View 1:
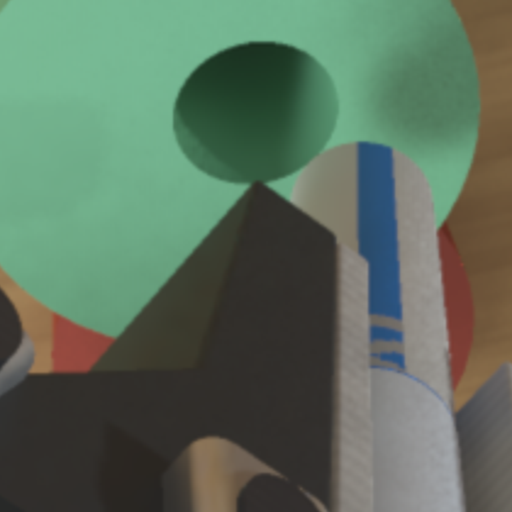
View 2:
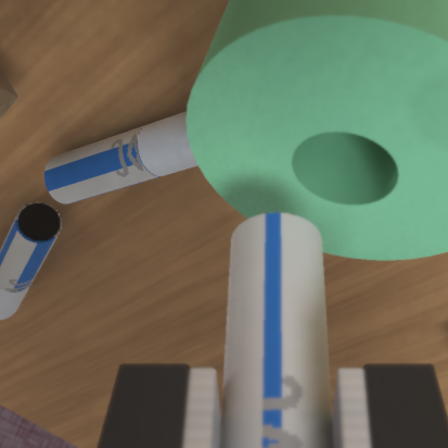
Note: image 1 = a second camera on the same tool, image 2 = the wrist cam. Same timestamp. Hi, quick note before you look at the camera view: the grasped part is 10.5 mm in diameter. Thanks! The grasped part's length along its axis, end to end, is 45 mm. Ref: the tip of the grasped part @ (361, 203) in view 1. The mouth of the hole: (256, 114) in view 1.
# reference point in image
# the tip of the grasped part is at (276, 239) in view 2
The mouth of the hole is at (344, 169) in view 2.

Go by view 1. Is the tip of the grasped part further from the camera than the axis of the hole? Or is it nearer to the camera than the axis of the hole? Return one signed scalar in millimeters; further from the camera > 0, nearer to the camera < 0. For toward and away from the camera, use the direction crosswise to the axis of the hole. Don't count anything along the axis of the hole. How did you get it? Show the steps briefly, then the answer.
View 1: leading end at (361, 203), hole at (256, 114)
View 2: leading end at (276, 239), hole at (344, 169)
Let g be the gap along the axis, d the offset away from view 1's camera, and s the offset to the right in view 1
s ≈ 6.1 mm
In view 1 it looks 8.0 mm out along the axis: 0.56 g + 0.83 d - 0.04 s = 8.0
In view 2 it looks 9.3 mm out along the axis: 0.75 g - 0.38 d + 0.53 s = 9.3
Solving: g = 9.8 mm, d = 3.3 mm
Answer: 3.3

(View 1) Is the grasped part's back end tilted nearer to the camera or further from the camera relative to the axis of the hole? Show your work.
If it were straight, the grasped part would be seen about 38° from end-on
It's seen about 30° from end-on
Its back end leans 38 - 30 = 8° nearer to the camera, so its leading end points further from the camera
Answer: nearer

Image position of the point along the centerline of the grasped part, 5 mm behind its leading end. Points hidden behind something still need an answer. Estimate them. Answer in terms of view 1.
(362, 240)

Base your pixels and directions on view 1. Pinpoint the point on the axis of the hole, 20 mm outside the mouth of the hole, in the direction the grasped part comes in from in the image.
(291, 282)

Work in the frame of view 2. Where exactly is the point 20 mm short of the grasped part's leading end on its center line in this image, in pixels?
(276, 409)

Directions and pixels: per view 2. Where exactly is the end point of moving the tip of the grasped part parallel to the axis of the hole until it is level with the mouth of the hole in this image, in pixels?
(292, 175)

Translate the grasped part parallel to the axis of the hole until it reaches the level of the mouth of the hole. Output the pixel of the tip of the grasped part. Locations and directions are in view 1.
(339, 128)

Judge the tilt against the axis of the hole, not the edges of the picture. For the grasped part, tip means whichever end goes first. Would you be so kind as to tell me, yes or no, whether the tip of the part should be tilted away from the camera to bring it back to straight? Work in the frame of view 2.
No

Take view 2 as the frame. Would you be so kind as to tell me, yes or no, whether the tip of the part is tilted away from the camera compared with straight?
Yes

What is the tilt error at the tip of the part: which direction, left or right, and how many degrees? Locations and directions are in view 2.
Left, 11°

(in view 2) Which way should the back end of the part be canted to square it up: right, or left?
It should be canted left.
